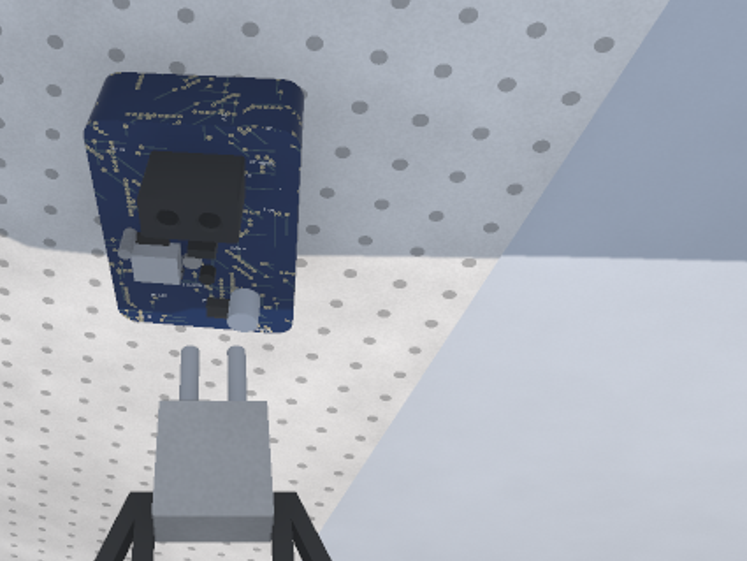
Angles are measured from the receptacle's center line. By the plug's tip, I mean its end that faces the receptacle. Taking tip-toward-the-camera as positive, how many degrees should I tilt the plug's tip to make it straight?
3 degrees

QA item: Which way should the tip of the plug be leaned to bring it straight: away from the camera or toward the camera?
The tip should be leaned 3° toward the camera.

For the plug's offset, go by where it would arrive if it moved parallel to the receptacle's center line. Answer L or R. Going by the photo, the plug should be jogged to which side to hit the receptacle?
L

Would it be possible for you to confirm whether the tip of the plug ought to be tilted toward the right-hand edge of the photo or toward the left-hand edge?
It ought to be tilted toward the right-hand edge.

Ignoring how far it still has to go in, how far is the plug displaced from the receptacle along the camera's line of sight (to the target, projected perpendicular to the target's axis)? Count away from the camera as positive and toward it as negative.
+9.0 mm

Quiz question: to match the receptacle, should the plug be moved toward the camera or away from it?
Toward it

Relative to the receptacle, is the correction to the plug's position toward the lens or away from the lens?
Toward the lens
